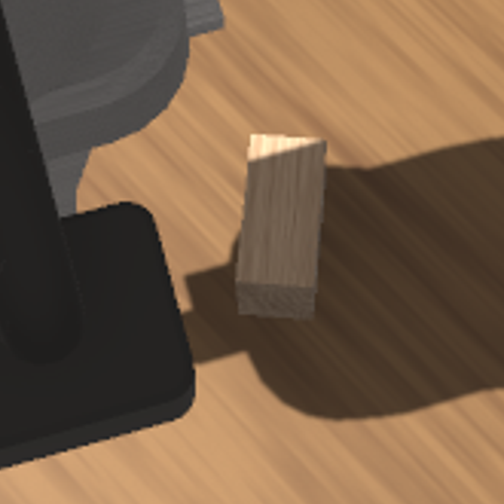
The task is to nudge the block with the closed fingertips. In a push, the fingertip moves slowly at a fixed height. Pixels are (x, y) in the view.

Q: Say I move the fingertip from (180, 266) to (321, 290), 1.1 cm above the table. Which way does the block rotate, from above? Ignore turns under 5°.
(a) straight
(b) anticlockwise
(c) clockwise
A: b
